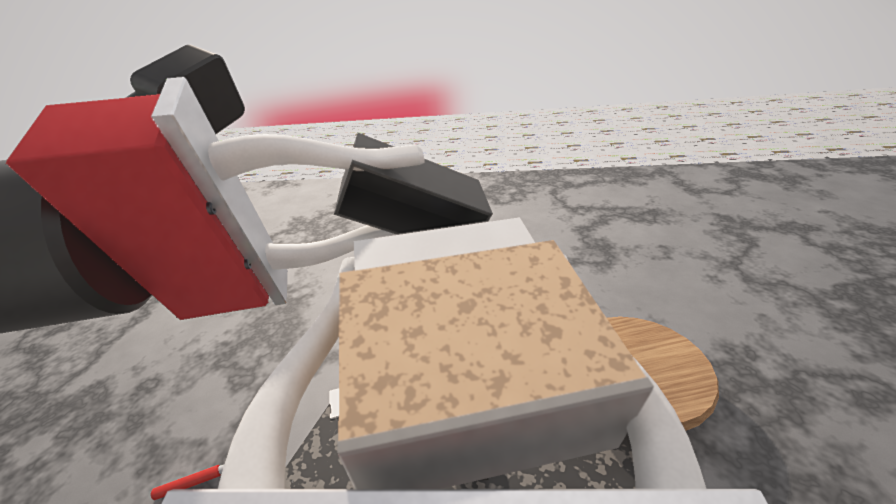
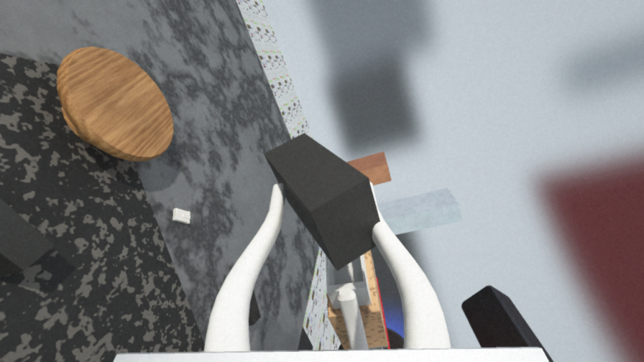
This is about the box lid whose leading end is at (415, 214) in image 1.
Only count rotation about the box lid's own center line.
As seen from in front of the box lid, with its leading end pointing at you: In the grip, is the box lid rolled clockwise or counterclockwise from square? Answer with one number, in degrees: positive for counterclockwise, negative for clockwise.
-25.9
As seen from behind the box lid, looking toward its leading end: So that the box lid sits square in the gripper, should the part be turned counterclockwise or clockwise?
Clockwise
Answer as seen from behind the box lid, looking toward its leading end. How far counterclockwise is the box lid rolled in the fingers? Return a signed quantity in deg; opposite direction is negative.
25.9
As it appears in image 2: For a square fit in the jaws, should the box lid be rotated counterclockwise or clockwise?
Clockwise
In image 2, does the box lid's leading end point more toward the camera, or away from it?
Away
